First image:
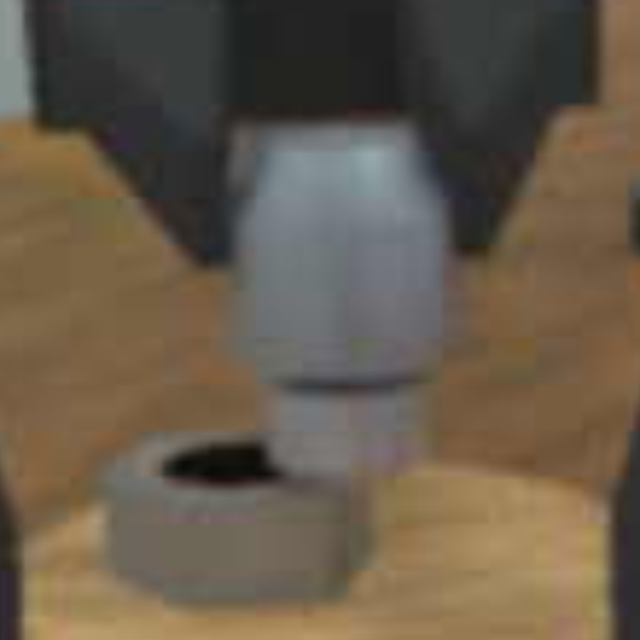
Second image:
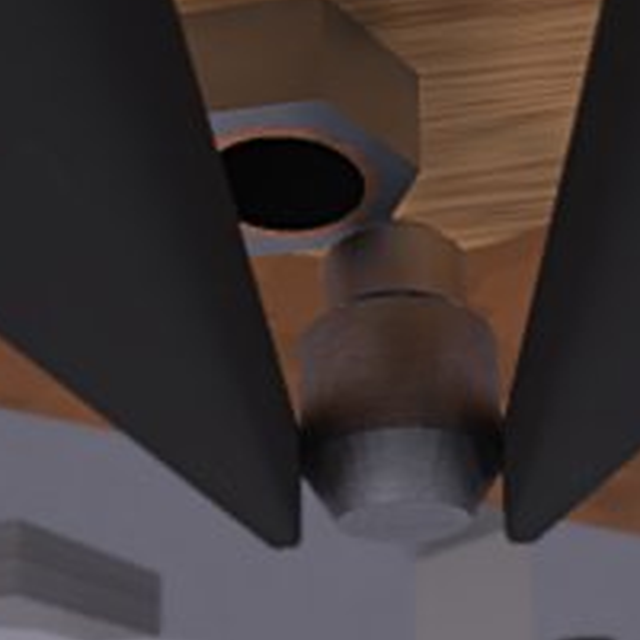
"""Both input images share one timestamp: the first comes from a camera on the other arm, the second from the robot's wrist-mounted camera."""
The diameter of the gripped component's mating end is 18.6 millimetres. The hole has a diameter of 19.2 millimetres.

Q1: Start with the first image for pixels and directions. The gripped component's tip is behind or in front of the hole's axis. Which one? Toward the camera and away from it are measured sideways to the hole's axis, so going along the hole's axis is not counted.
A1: In front
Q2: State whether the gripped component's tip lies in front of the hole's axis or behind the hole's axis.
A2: In front
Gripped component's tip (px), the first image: (349, 475)
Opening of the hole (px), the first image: (238, 463)
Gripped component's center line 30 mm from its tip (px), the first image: (340, 206)
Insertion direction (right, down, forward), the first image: [0.04, 0.89, 0.46]
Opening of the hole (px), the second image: (284, 186)
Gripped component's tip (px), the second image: (394, 248)
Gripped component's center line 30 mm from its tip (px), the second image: (402, 468)
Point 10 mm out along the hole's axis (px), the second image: (284, 264)
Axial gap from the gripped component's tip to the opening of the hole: 1.5 mm
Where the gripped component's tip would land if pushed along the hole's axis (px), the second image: (394, 237)
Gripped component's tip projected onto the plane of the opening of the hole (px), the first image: (349, 488)
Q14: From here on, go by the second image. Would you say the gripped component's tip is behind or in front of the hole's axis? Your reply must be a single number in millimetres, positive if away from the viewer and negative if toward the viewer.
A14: 10.8
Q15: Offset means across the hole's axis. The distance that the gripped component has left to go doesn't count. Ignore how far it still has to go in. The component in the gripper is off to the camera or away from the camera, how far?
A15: Away from the camera, 10.8 mm.
